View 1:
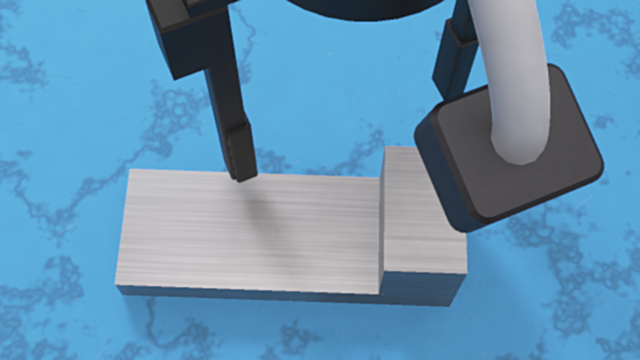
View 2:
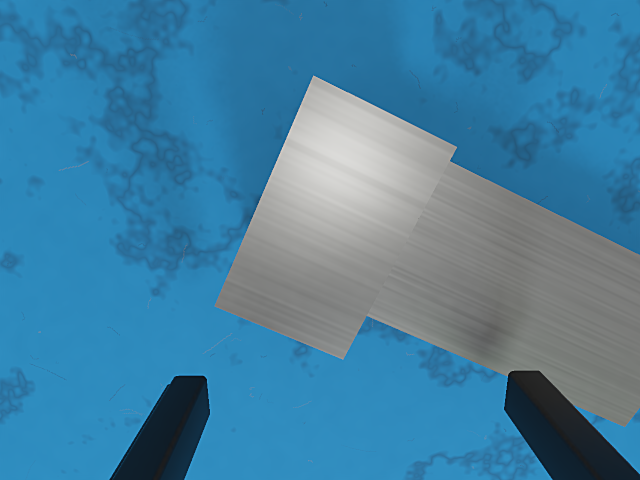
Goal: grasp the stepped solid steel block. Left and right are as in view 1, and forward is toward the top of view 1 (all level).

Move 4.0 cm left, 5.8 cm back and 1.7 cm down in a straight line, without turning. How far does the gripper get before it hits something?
About 3.7 cm
